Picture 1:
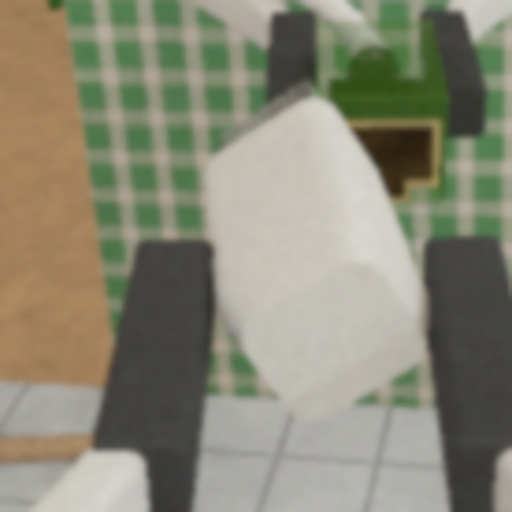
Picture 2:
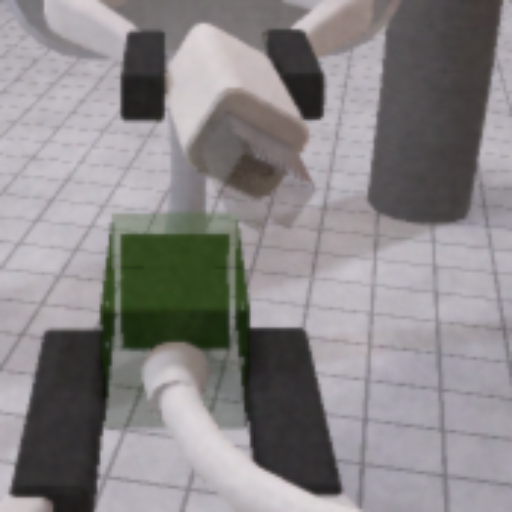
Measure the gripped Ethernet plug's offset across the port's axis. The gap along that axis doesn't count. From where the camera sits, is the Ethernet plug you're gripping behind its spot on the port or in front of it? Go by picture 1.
In front
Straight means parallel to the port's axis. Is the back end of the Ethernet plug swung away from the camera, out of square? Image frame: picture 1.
No
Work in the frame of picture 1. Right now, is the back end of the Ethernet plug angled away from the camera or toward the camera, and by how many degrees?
Toward the camera, 4.1 degrees
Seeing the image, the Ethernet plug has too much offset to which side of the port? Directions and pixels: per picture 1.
The left
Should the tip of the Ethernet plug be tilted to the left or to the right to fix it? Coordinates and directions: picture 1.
The tip should be tilted to the right.
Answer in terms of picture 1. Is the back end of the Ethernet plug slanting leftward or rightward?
It slants rightward.
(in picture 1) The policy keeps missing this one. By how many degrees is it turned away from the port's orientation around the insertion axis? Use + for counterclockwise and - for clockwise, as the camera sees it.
31.1°
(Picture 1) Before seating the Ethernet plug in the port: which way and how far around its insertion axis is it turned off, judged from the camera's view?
counterclockwise 31.1°
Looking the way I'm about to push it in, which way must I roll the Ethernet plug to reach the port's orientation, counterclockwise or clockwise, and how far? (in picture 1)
Clockwise, 31.1°.
